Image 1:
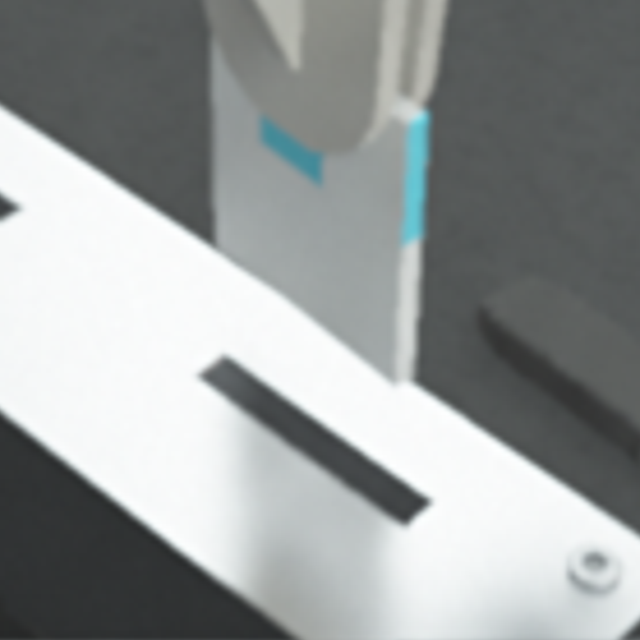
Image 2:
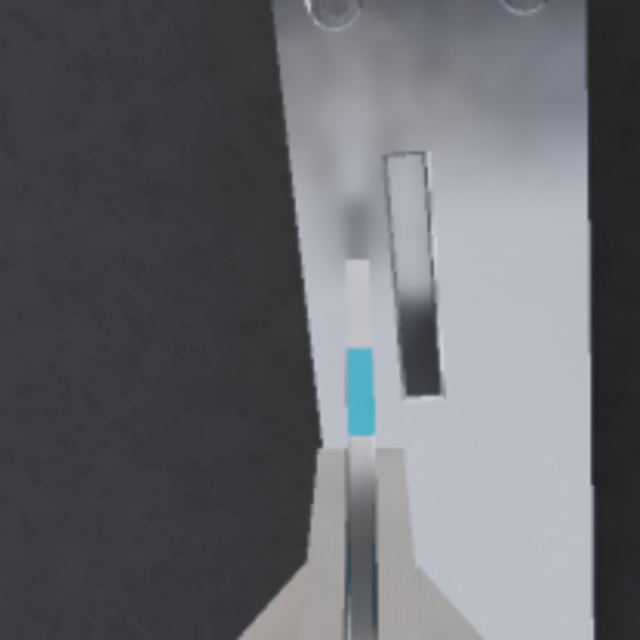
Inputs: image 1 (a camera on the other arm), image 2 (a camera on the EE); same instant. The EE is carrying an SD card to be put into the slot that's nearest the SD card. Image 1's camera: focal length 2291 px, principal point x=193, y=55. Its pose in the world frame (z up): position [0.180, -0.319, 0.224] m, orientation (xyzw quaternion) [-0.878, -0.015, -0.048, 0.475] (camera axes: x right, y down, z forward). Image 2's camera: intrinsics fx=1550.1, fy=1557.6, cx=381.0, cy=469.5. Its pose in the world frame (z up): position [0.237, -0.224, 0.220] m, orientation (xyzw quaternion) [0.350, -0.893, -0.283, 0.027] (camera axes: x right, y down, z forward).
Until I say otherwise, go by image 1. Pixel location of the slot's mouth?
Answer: x=310, y=436

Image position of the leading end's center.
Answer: x=310, y=313

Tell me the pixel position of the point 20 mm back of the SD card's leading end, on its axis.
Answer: x=313, y=152

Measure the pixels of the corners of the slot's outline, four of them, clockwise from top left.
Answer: x=195, y=375, x=223, y=354, x=432, y=501, x=405, y=526

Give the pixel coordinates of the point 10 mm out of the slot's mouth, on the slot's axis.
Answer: x=312, y=362

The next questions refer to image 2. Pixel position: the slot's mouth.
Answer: x=415, y=282

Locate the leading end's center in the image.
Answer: x=357, y=375

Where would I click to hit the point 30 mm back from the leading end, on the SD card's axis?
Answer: x=361, y=553

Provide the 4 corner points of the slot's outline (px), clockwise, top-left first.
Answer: x=386, y=158, x=426, y=155, x=442, y=396, x=406, y=399

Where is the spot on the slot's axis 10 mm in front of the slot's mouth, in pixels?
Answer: x=420, y=328

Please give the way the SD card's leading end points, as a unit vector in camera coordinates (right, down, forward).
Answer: [-0.02, -0.52, 0.85]

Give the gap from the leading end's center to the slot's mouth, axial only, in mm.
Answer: 7.3 mm

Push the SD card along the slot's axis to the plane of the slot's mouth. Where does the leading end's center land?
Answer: x=356, y=341

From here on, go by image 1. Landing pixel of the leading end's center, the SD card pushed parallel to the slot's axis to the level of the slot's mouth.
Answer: x=310, y=366

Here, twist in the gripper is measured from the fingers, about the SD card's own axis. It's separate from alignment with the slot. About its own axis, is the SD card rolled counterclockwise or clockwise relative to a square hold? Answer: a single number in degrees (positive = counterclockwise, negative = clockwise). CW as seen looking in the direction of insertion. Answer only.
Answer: 0

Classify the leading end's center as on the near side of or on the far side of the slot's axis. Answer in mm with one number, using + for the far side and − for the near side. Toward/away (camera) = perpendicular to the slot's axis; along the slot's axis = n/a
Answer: 8.5

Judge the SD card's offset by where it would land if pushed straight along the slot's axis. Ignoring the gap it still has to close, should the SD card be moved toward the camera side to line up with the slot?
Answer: Yes

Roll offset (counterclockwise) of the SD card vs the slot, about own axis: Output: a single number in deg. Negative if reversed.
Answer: -5

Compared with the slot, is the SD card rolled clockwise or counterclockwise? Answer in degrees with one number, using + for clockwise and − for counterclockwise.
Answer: 5
